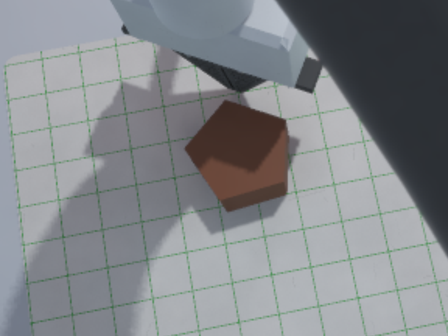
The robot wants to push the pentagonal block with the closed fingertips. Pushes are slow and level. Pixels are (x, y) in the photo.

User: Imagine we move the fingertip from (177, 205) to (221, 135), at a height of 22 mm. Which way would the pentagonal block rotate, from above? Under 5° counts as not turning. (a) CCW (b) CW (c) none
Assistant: b
